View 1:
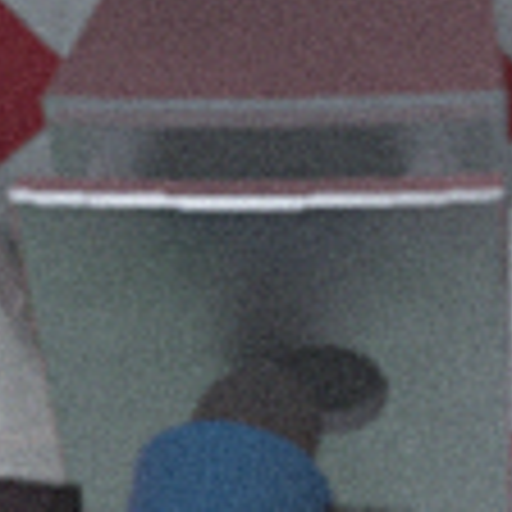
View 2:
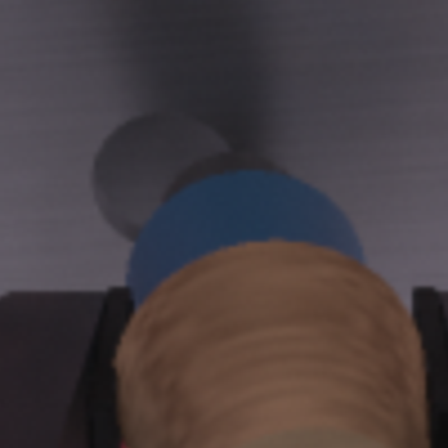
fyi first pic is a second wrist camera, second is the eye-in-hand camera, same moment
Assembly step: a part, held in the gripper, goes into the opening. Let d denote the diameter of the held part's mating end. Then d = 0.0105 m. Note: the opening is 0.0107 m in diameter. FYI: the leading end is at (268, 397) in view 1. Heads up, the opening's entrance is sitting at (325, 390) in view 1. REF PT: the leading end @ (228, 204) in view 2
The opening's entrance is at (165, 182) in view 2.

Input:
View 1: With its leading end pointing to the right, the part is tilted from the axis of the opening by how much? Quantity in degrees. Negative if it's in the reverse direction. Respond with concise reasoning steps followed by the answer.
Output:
Leading end at (268, 397)
10 mm back along its center line: (242, 469)
If it were straight, that would be at (256, 471)
The difference has a component of 14.2 px to the left
At about 13.12 px/mm, that's 14.2 / 13.12 = 1.1 mm
Its rear end leans asin(1.1 / 10) = 6° that way, so its leading end points to the right
Answer: +6
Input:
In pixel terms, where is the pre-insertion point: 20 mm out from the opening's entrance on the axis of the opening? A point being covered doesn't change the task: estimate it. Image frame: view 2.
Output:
(148, 300)
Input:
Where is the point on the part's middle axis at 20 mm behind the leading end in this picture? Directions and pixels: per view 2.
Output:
(256, 329)
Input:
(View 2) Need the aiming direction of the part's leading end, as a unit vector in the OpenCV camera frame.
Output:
[-0.11, -0.45, 0.89]
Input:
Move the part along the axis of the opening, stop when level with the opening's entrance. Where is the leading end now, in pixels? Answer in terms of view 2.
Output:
(229, 192)
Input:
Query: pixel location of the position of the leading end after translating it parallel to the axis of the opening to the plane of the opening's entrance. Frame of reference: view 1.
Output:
(270, 381)
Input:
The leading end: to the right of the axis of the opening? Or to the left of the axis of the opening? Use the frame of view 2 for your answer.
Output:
Right
